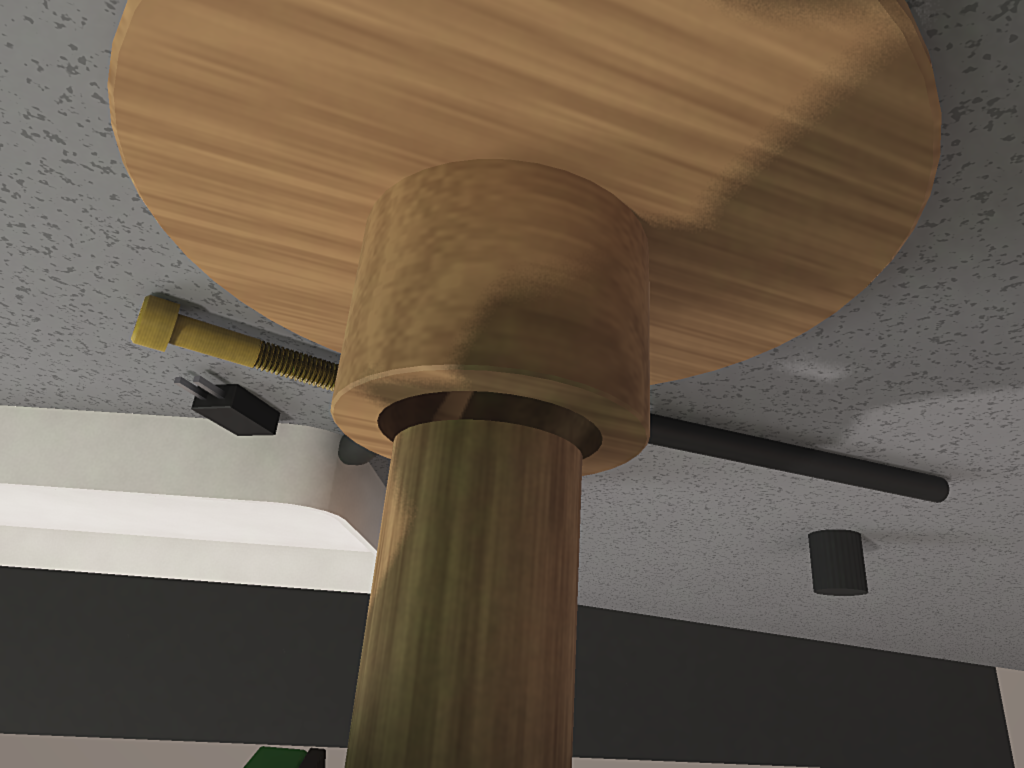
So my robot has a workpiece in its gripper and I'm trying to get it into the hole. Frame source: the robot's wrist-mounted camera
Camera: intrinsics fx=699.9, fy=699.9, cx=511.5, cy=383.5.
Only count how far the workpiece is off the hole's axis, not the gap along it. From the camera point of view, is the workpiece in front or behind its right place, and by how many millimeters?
Behind, 1.2 mm
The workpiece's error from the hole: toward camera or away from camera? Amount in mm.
Away from camera, 1.2 mm.
